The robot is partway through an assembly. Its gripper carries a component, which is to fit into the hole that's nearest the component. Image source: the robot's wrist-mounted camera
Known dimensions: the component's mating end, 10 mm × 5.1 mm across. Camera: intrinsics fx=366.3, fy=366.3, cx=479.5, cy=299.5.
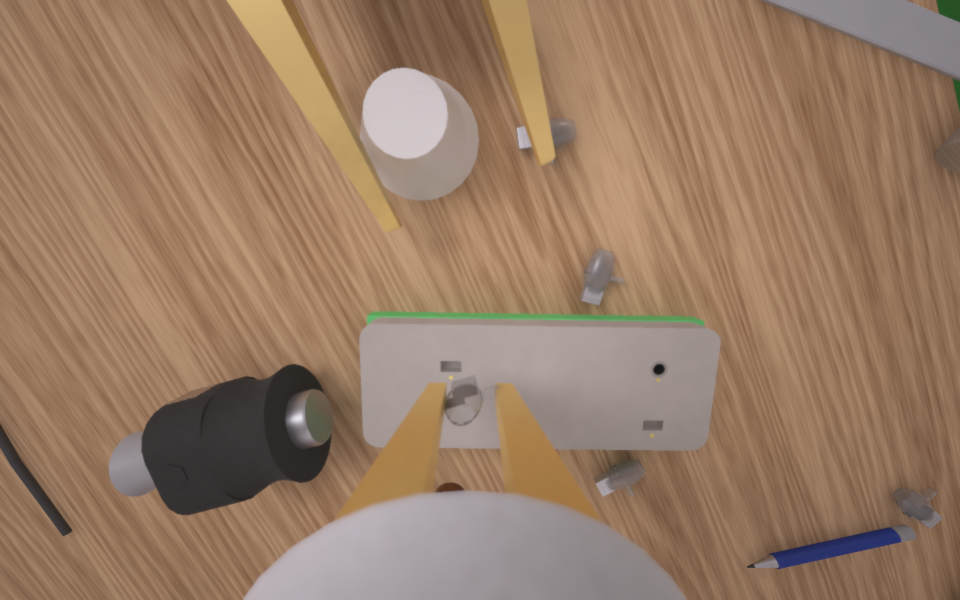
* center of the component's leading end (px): (465, 383)
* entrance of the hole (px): (451, 366)
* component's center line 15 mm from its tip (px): (463, 399)
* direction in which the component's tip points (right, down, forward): [0.00, -0.17, 0.98]
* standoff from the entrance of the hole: 27 mm
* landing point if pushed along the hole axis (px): (466, 362)

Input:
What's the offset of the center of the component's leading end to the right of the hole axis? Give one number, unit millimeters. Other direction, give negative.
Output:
7

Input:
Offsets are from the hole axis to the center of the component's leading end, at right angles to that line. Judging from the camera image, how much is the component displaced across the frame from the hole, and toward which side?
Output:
7 mm toward the right

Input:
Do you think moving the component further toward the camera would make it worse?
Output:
Yes

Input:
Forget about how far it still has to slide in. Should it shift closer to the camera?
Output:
No

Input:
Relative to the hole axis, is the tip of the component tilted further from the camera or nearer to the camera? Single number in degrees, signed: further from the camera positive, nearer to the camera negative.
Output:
0

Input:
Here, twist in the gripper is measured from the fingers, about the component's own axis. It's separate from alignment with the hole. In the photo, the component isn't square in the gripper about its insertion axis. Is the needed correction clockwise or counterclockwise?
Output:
Clockwise

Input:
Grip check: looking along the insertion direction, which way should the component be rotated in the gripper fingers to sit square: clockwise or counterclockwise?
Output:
Clockwise

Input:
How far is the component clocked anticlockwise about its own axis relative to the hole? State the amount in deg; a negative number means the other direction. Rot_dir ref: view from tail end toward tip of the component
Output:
18

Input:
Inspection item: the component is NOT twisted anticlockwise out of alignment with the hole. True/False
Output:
False
